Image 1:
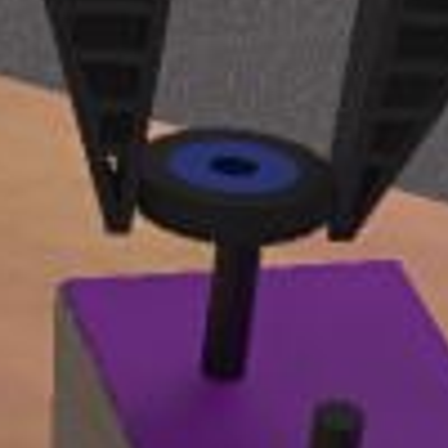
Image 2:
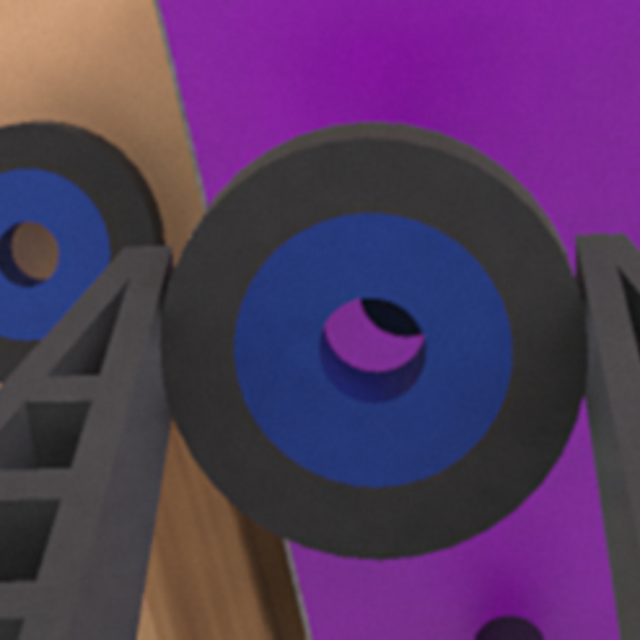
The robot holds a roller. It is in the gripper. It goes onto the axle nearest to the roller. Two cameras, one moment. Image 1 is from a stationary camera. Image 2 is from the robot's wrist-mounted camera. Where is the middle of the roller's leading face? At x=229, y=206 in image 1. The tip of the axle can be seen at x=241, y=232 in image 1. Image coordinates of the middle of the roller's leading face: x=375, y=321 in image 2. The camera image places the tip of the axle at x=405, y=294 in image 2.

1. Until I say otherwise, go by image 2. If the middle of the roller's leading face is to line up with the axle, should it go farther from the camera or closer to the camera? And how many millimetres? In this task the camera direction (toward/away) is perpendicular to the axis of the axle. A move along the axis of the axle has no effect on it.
Closer, 0.3 mm

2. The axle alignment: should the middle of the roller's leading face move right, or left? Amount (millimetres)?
Right, 3.1 mm

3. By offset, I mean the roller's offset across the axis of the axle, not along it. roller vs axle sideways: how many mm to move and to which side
3.1 mm, right

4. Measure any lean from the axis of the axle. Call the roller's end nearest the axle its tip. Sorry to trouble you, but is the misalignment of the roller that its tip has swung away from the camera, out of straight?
Yes

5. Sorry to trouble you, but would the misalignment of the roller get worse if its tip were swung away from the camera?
Yes

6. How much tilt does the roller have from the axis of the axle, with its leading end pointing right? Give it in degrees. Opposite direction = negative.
0.8

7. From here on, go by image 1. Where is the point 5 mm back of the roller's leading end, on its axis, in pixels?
x=232, y=184

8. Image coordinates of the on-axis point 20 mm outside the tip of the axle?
x=251, y=149

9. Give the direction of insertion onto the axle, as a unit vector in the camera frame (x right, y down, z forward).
[-0.08, 0.83, 0.55]

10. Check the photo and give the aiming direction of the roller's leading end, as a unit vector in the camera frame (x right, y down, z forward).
[-0.06, 0.89, 0.44]

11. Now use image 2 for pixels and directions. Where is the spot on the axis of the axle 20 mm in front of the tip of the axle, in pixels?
x=404, y=382

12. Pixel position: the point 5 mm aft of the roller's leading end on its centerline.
x=373, y=337

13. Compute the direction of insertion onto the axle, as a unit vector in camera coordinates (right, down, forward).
[0.05, -0.18, 0.98]

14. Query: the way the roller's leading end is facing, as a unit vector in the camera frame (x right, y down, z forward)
[0.06, -0.05, 1.00]

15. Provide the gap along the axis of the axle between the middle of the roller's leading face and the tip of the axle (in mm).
6.2 mm

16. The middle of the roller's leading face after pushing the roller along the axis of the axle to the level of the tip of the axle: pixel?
x=376, y=295

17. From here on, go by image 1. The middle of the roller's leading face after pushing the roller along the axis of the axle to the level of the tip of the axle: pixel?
x=226, y=232
